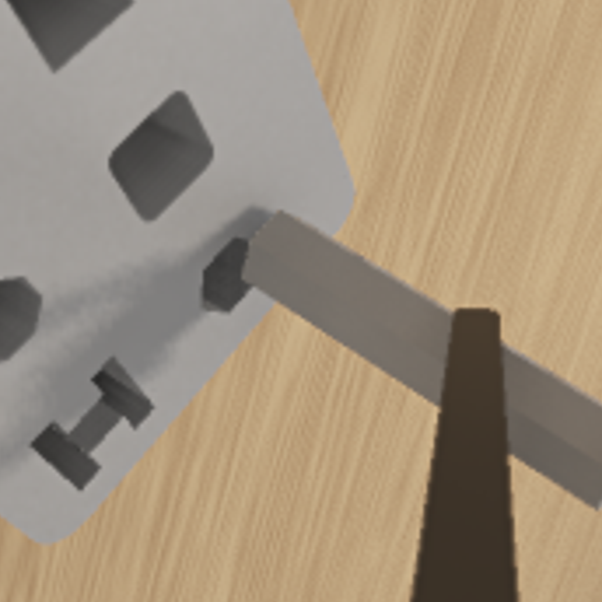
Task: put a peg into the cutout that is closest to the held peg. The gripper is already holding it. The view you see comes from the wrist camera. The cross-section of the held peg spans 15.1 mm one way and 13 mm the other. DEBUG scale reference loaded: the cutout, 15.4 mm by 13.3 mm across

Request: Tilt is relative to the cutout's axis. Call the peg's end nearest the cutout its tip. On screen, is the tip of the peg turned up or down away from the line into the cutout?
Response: up
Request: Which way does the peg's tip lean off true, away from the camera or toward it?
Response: Toward
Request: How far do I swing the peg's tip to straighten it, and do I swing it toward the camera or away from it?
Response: 7°, away from the camera
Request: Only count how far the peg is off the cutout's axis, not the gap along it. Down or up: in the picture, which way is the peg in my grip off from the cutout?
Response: up
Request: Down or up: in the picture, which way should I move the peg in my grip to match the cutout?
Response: down
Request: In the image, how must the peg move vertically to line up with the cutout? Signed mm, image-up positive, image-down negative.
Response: -7 mm
